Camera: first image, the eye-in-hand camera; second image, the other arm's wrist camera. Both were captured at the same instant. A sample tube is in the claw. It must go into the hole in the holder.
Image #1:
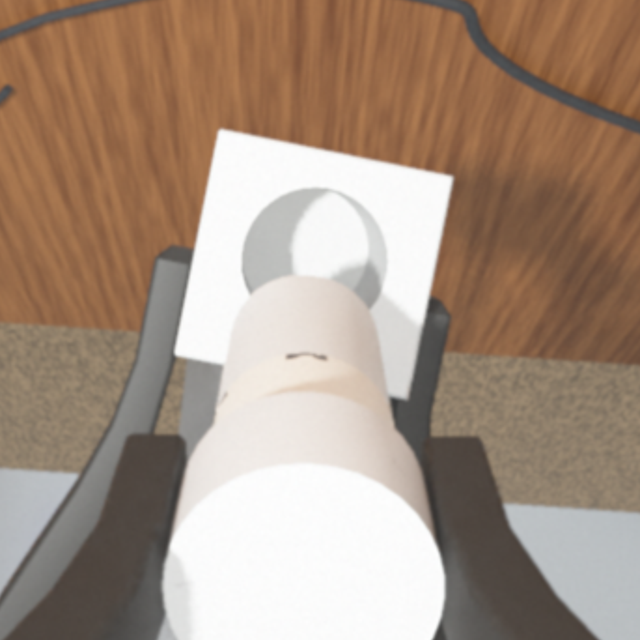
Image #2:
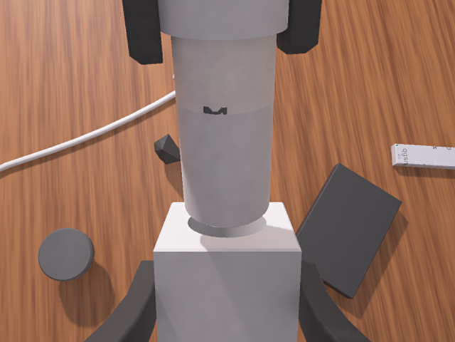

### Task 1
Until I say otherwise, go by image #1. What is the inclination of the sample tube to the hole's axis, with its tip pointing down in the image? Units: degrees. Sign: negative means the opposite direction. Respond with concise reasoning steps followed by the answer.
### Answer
Tip at (303, 342)
50 mm back along its center line: (303, 550)
If it were straight, that would be at (339, 425)
The difference has a component of 129.7 px down in the image
At about 10.71 px/mm, that's 129.7 / 10.71 = 12.1 mm
Its tail end leans asin(12.1 / 50) = 14° that way, so its tip points up in the image
So: -14
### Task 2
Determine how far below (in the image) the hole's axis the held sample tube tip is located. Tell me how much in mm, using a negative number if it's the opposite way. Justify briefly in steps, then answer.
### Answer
Tip at (303, 342), hole at (314, 261)
Gap along the axis ≈ 8.7 mm
Pushed straight in, it lands at (300, 333)
Its miss has a component of 72.7 px down in the image
Scale that way ≈ 6.84 px/mm
Offset = 72.7 / 6.84 = 10.6 mm
So: +10.6
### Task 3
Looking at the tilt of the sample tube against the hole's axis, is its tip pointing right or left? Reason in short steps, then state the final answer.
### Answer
Tip at (303, 342)
50 mm back along its center line: (303, 550)
If it were straight, that would be at (339, 425)
The difference has a component of 34.9 px left
At about 10.73 px/mm, that's 34.9 / 10.73 = 3.3 mm
Its tail end leans asin(3.3 / 50) = 4° that way, so its tip points right
So: right
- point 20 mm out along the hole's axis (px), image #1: (326, 272)
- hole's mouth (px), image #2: (227, 221)
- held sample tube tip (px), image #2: (226, 204)
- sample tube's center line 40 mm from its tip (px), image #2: (223, 35)
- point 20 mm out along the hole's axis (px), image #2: (227, 150)
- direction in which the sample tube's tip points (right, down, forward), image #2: [0.02, 0.87, 0.49]
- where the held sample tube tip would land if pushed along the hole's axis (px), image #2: (226, 237)
